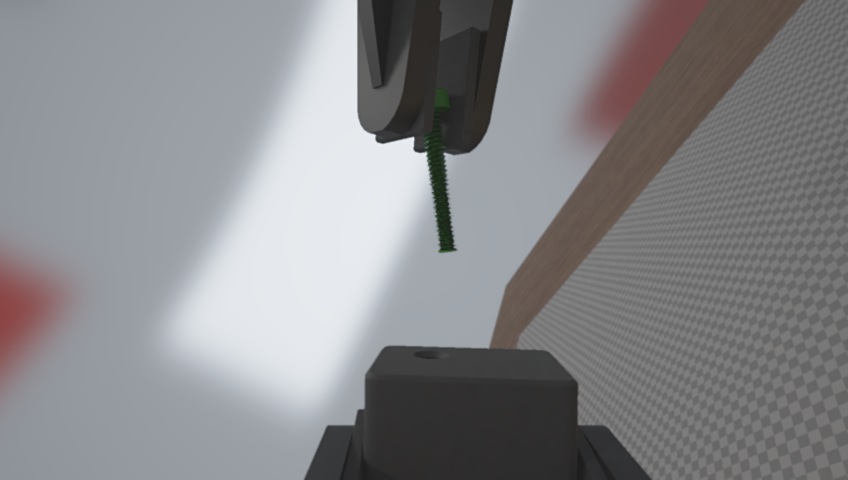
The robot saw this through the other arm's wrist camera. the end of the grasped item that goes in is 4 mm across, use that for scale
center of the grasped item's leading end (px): [447, 251]
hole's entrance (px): [430, 354]
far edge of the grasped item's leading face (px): [447, 251]
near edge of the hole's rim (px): [430, 357]
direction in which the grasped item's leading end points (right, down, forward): [0.13, 0.99, 0.03]
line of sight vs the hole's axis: 77.2°
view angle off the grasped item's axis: 86.6°
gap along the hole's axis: 18.5 mm
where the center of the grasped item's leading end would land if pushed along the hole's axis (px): [446, 347]
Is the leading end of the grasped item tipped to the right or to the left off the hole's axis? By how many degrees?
right, 8.1°
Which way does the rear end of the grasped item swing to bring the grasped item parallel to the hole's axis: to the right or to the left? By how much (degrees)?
right, 8.1°
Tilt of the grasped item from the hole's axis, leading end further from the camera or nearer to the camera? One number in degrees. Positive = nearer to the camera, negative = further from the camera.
-2.5
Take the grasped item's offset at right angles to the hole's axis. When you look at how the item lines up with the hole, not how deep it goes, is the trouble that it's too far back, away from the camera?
Yes
